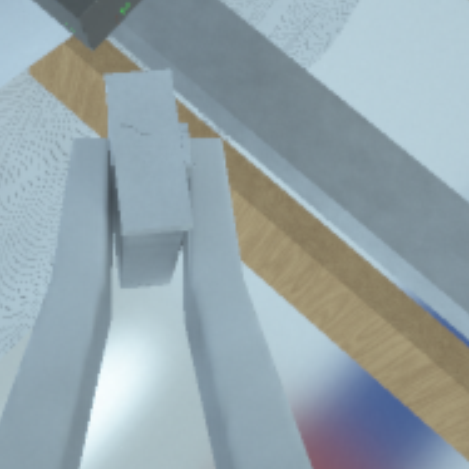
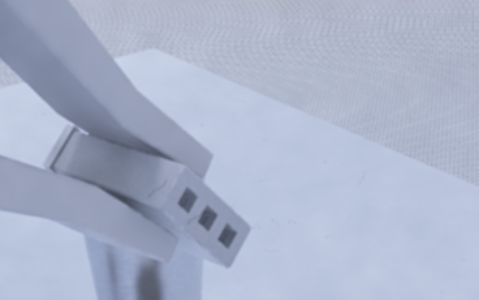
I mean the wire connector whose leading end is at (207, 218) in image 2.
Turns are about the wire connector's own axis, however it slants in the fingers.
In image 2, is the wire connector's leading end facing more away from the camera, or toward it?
toward
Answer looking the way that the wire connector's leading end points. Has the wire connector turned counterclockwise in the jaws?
yes
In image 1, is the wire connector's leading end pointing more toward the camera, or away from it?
away
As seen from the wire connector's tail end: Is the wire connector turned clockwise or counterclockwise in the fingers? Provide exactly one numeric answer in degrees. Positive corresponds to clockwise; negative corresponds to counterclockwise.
-7
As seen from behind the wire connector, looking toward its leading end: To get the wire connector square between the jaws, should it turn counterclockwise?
no
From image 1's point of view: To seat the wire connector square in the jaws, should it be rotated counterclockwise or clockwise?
clockwise
